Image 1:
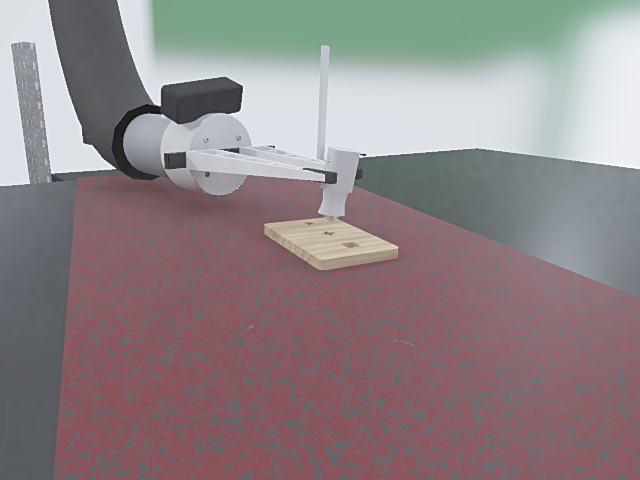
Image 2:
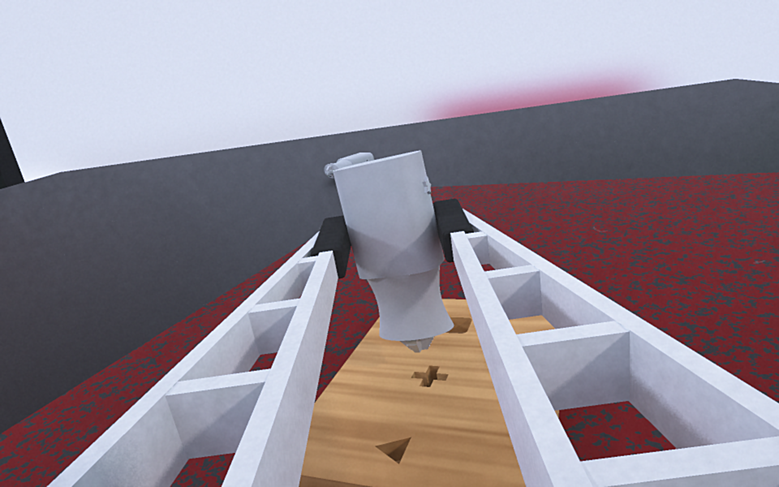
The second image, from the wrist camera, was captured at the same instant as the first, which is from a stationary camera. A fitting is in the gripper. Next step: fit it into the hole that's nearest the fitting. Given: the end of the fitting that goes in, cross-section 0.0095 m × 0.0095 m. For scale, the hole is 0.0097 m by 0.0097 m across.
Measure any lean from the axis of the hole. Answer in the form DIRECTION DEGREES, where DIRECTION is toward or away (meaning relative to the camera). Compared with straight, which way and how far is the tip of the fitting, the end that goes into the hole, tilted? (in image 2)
toward 7.0
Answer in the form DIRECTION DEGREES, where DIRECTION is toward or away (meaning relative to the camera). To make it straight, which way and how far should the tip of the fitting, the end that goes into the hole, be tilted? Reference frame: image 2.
away 7.0
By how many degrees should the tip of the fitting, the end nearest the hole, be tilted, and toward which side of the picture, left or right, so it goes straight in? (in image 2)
4.2° to the left
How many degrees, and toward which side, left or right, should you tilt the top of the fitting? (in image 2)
4.2 degrees, right
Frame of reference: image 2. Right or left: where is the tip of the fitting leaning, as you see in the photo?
right
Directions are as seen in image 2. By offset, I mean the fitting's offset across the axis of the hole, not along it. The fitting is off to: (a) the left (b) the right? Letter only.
a
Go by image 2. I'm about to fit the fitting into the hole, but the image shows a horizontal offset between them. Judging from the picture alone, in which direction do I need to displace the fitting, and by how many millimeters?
Right, 1.4 mm.
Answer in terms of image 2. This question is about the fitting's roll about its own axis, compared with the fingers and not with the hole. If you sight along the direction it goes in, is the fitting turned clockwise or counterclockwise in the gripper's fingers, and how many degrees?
Clockwise, 20.3 degrees
